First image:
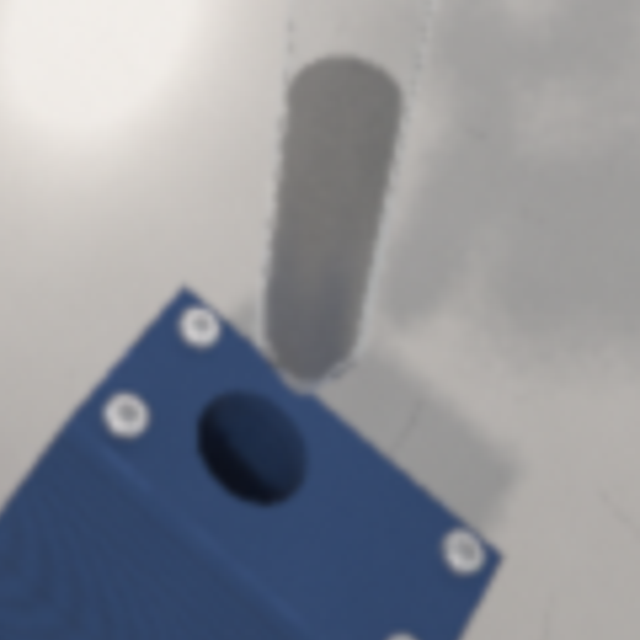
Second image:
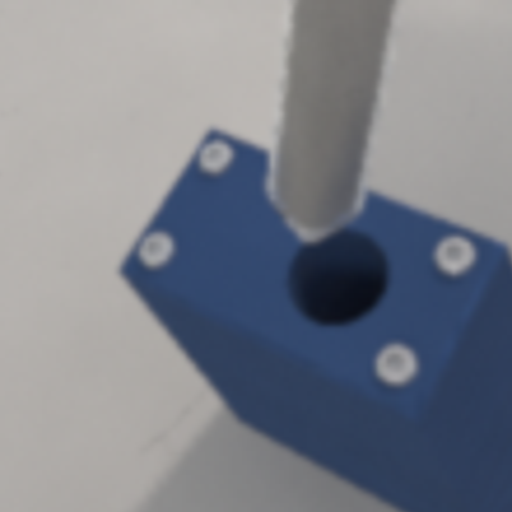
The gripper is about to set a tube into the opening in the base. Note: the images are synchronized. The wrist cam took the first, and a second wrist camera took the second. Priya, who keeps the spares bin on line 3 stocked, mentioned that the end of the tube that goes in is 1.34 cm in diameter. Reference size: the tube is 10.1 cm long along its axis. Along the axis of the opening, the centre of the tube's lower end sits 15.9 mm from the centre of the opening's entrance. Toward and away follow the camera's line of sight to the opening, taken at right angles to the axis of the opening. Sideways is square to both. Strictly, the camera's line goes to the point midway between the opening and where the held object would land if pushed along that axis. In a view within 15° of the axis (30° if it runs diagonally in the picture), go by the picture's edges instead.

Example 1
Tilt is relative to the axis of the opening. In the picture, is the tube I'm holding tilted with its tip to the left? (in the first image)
No

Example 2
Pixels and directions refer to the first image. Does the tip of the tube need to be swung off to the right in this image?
No.
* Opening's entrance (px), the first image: [252, 446]
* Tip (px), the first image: [302, 382]
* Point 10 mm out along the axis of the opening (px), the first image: [284, 412]
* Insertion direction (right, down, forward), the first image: [-0.35, 0.63, 0.69]
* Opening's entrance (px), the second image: [337, 276]
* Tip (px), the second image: [309, 232]
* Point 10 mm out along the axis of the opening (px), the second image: [319, 244]
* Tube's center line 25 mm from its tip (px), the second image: [324, 135]
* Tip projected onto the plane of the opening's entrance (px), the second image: [339, 283]
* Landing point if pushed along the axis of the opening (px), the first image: [250, 438]
